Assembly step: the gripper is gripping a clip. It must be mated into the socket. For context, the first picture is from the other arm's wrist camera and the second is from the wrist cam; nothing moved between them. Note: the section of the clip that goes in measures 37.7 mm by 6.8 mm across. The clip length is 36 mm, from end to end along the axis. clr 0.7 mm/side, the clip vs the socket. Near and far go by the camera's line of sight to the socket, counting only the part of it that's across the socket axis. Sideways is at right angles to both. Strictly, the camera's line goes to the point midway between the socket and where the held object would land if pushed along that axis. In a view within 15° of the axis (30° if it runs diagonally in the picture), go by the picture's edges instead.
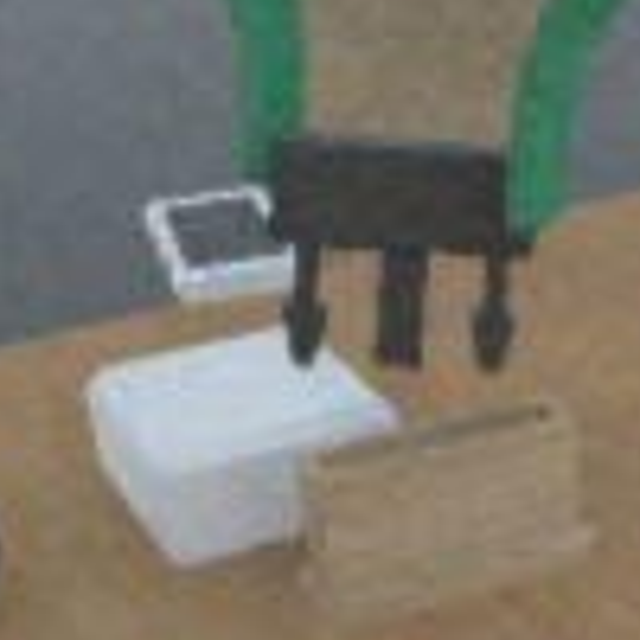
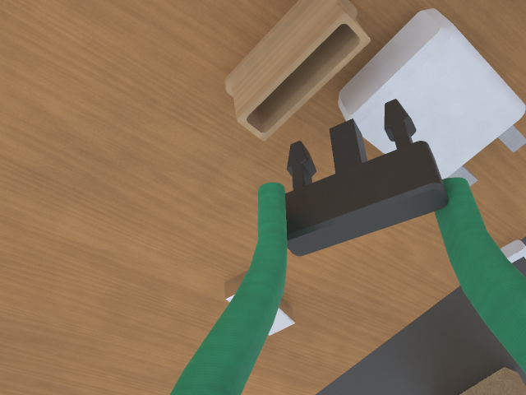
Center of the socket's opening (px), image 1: (435, 435)
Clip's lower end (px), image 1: (396, 363)
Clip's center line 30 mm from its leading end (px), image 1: (407, 183)
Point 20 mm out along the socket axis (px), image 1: (421, 317)
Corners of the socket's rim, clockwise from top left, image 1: (307, 455), (540, 399), (560, 416), (323, 475)
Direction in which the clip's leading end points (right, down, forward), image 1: [-0.12, 0.93, 0.36]
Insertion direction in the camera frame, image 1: [0.04, 0.89, 0.45]
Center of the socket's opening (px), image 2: (301, 81)
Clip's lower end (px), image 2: (345, 130)
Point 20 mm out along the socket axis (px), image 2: (315, 117)
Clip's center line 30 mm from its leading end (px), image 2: (358, 205)
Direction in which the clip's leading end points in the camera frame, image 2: [0.00, -0.73, 0.68]
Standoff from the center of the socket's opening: 5.5 mm
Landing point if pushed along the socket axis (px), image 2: (340, 120)
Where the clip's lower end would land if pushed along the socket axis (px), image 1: (400, 394)
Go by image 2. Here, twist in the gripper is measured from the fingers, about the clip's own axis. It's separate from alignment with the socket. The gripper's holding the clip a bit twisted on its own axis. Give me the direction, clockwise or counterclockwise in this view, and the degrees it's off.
Counterclockwise, 28.2°
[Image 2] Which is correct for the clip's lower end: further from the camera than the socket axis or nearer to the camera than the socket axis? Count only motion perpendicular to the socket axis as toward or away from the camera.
Further
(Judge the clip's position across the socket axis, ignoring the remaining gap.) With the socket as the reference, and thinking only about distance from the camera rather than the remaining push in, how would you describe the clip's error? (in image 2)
Further from the camera than the target
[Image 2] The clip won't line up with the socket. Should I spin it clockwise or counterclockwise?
Spin it 14.9° counterclockwise.
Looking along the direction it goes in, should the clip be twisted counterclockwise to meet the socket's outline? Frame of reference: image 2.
Yes.
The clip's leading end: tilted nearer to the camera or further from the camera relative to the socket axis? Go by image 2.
Nearer
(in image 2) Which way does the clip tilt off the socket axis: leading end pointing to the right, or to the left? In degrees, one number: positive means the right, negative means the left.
9.6
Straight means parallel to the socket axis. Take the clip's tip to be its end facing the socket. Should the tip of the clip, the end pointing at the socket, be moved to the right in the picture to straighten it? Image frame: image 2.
No
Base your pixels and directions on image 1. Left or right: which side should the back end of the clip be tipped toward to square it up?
Left
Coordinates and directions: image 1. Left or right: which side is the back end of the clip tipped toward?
Right
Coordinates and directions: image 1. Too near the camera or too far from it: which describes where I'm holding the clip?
Too far from it.
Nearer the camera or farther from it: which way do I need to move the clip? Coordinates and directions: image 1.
Nearer the camera.
